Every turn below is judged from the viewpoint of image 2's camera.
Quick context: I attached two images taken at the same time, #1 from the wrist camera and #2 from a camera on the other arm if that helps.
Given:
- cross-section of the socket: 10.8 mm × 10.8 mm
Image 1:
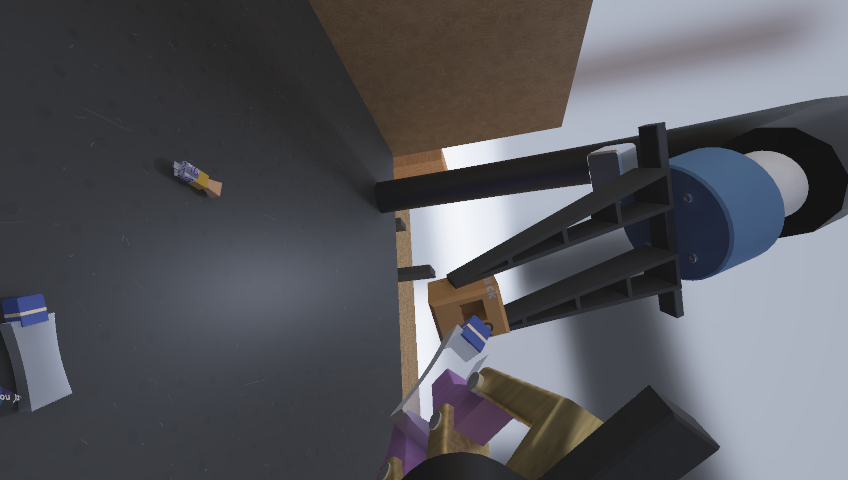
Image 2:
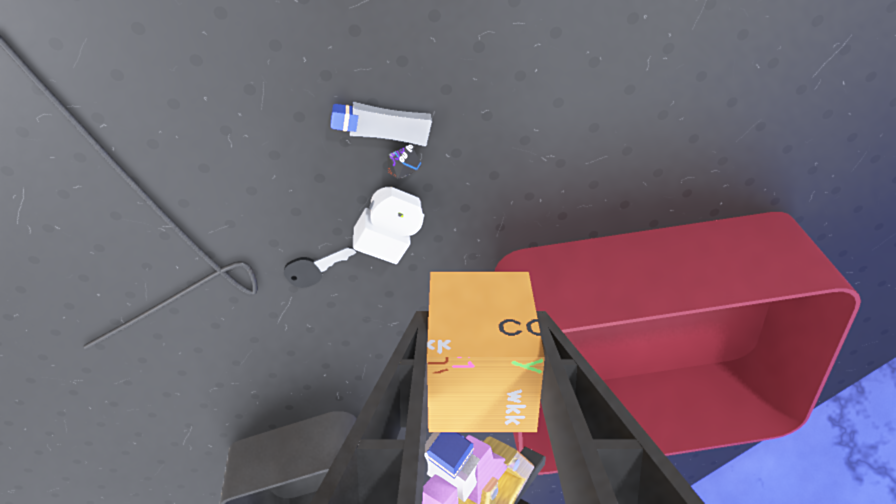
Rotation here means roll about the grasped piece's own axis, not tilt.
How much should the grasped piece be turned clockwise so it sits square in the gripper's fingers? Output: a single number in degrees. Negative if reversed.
3
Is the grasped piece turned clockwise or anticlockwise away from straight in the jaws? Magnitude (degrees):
Anticlockwise, 3 deg
